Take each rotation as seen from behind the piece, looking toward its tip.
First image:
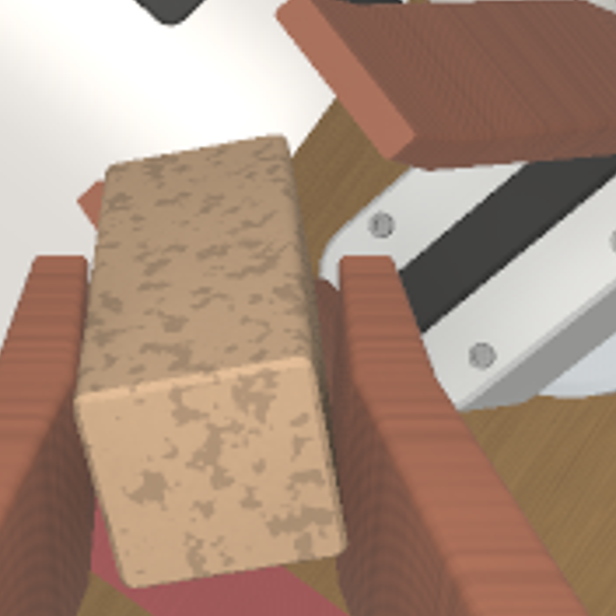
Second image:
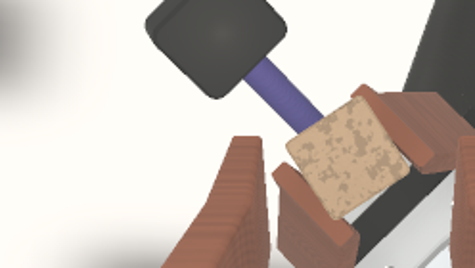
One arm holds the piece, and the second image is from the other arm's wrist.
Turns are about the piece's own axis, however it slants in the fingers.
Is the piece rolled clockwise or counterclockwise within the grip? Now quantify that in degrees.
Counterclockwise, 11°
